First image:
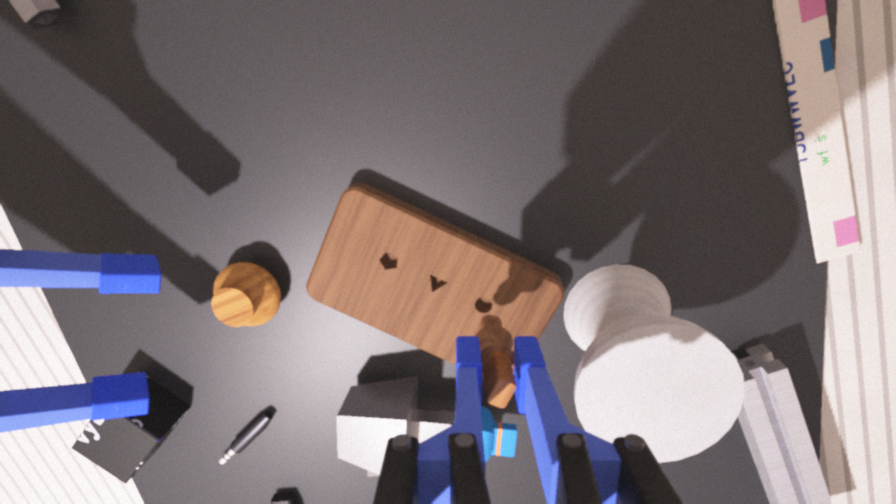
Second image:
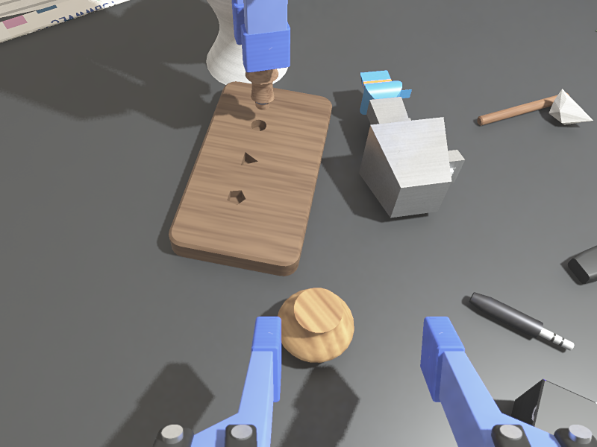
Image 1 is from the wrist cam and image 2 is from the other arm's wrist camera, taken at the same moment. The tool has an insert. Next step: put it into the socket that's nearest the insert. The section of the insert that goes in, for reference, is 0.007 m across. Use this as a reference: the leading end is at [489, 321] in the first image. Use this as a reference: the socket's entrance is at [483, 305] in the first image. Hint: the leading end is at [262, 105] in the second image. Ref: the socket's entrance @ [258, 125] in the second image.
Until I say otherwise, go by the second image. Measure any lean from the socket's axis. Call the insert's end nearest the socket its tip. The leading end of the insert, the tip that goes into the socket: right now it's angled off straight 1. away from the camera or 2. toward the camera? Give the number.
2

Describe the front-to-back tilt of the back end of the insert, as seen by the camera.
Leaning away from the camera

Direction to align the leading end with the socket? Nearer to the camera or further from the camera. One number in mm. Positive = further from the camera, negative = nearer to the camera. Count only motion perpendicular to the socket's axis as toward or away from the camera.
-3.2

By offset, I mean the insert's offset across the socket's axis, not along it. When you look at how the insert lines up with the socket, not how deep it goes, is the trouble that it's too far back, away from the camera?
Yes

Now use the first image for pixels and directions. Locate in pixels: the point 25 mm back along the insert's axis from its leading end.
[494, 352]

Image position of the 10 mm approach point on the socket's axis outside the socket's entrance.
[482, 315]

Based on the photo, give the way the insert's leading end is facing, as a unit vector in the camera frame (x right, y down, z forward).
[0.00, -0.32, 0.95]

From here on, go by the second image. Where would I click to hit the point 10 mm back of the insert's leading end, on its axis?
[262, 88]

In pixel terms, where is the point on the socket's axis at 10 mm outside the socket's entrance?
[258, 110]

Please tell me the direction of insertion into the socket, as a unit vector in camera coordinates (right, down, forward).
[-0.06, 0.55, 0.83]

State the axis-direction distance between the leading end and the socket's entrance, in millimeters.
10.3

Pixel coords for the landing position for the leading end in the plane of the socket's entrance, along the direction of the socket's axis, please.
[262, 120]

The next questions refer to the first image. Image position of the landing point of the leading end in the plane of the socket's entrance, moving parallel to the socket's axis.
[489, 310]

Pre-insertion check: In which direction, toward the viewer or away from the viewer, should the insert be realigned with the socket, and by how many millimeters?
Toward the viewer, 2.5 mm

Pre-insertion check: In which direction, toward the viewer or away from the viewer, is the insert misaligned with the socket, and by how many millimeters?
Away from the viewer, 2.5 mm
